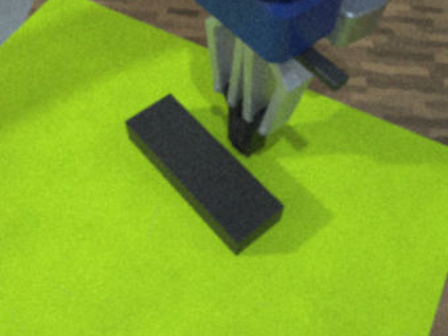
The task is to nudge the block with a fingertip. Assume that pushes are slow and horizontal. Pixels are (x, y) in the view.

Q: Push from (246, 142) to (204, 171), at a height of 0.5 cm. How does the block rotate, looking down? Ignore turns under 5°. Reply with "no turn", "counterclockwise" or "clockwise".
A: no turn
